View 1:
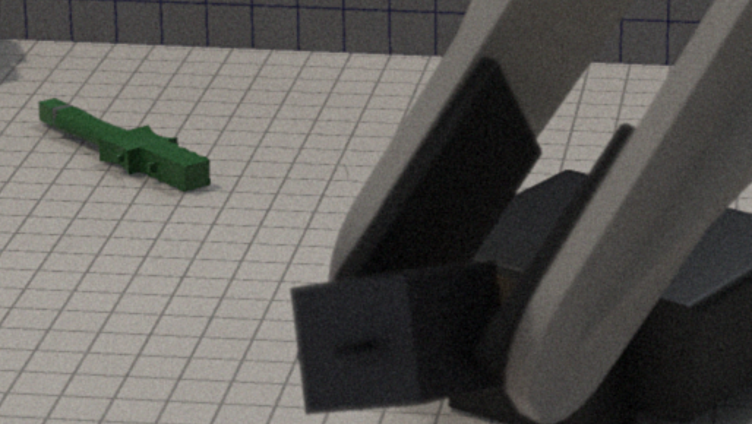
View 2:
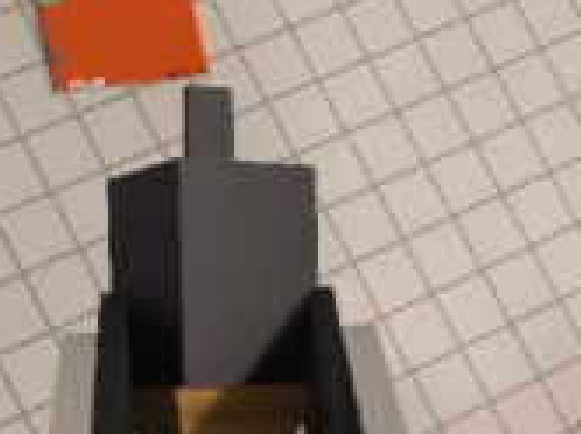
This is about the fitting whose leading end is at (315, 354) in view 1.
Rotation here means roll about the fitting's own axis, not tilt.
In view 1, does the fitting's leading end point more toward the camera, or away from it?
Toward
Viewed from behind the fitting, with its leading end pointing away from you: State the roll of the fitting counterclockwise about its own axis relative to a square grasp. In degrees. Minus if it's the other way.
-30
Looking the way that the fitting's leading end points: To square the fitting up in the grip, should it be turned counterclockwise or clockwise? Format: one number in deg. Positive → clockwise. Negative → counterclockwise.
-30
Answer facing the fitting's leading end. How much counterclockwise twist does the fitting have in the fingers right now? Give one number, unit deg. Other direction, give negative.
30
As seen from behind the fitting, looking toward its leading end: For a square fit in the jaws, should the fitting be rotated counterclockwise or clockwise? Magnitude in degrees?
Counterclockwise, 30 deg
